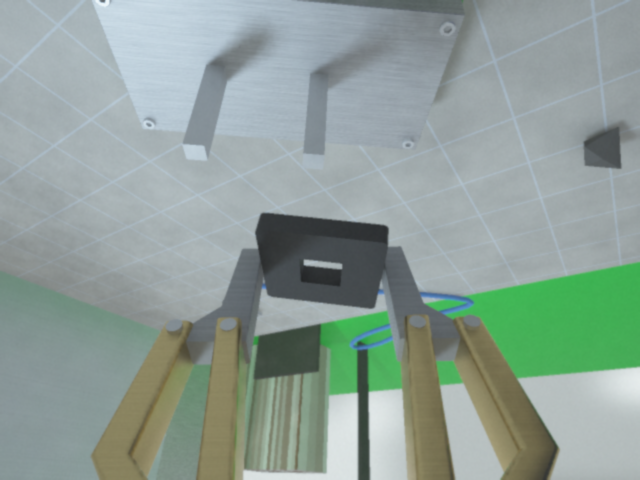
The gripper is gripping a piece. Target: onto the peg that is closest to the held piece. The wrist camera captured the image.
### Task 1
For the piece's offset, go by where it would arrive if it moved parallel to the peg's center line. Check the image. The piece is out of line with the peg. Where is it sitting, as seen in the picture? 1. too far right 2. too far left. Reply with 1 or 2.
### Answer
1
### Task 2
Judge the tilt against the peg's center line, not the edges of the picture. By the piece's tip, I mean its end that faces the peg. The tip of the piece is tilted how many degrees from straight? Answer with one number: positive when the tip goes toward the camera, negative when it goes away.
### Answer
-5.6°
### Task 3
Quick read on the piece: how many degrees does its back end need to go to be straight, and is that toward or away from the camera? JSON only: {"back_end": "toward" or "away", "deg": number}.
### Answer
{"back_end": "away", "deg": 5.6}
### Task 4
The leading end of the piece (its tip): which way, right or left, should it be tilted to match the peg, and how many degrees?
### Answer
Left, 5.5°
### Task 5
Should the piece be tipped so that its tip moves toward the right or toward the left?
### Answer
Its tip should move toward the left.
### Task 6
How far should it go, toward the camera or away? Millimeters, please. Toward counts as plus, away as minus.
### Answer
+1.8 mm
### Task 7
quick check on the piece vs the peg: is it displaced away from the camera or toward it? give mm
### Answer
away from the camera, 1.8 mm
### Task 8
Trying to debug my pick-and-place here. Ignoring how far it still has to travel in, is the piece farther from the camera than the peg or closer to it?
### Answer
Farther
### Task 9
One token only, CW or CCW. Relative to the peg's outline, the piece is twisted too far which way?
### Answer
CCW
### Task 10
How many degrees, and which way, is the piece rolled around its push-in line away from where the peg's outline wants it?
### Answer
4.2° counterclockwise.
